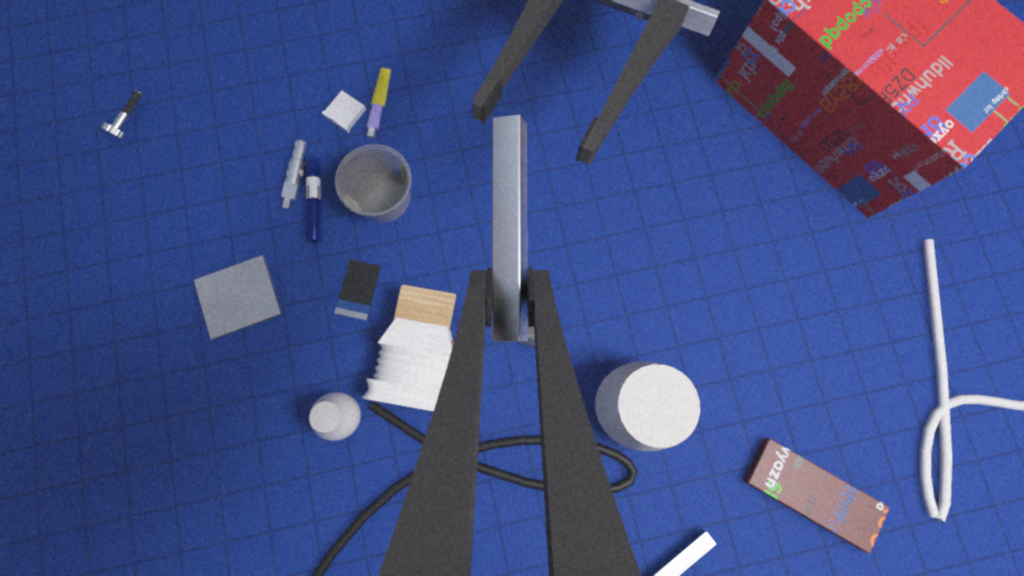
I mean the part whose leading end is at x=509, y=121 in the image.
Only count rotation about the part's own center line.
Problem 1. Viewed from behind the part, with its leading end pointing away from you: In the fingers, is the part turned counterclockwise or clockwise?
counterclockwise

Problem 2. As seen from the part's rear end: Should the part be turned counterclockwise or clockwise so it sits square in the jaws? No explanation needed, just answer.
clockwise
